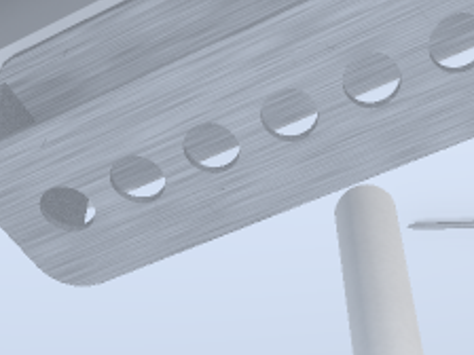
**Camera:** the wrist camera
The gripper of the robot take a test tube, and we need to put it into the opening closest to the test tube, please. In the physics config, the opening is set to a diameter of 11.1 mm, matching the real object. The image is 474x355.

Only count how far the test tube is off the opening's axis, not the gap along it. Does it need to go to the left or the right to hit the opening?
right

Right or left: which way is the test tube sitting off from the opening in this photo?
left

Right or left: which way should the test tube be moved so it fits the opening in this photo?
right

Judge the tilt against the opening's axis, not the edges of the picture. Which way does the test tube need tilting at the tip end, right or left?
Right

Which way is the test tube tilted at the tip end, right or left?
Left

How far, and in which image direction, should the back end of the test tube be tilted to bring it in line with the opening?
2° to the left

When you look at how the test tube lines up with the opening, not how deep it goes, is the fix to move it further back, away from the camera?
Yes

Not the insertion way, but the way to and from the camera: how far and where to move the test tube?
2.1 mm farther from the camera

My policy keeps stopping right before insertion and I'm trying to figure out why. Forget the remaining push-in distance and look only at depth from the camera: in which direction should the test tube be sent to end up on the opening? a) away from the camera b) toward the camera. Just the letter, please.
a
